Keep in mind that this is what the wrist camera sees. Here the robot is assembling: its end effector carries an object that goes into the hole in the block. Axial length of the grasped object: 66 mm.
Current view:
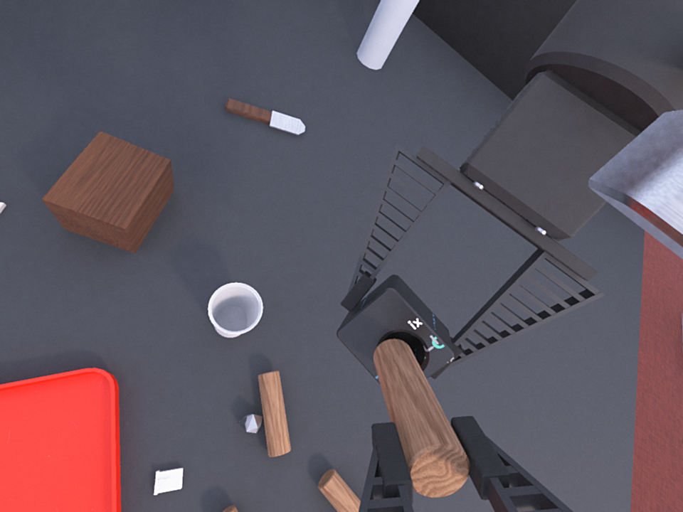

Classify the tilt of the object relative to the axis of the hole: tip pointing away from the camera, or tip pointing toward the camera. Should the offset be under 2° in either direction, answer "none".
none
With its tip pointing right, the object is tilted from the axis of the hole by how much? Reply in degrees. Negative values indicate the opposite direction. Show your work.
Tip at (392, 355)
50 mm back along its center line: (423, 433)
If it were straight, that would be at (380, 424)
The difference has a component of 44.2 px right
At about 3.06 px/mm, that's 44.2 / 3.06 = 14.4 mm
Its tail end leans asin(14.4 / 50) = 17° that way, so its tip points left
So: -17
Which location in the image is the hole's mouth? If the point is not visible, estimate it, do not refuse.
(402, 354)
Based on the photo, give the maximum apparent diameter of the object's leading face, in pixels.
35 px
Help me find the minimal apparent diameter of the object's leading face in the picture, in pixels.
31 px
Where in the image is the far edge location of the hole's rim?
(399, 374)
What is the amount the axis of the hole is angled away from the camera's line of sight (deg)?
27°
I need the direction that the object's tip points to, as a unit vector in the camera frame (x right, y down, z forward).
[-0.05, -0.22, 0.97]
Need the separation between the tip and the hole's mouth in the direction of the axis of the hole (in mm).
2.6 mm
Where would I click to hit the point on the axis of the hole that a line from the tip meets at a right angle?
(401, 356)
